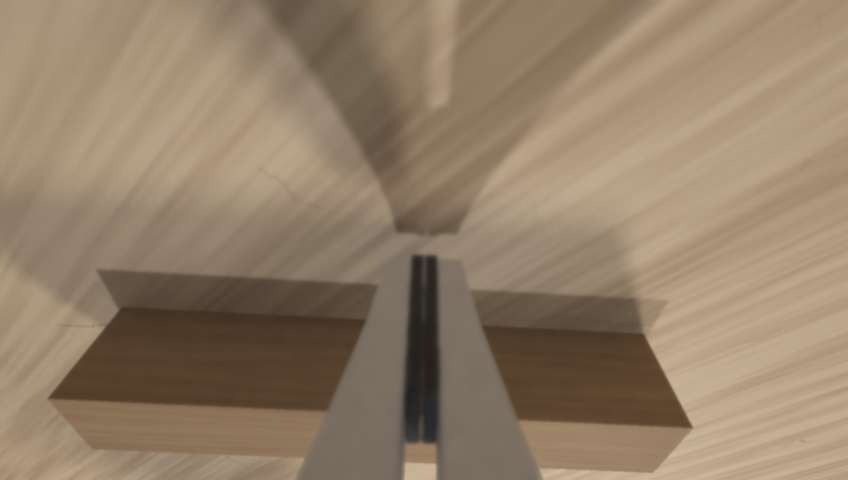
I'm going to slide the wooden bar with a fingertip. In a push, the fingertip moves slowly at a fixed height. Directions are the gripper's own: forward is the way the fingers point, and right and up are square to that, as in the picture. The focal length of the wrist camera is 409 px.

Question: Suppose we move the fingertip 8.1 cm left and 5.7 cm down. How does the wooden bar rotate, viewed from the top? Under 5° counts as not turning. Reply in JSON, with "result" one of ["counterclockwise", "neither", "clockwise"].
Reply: {"result": "counterclockwise"}
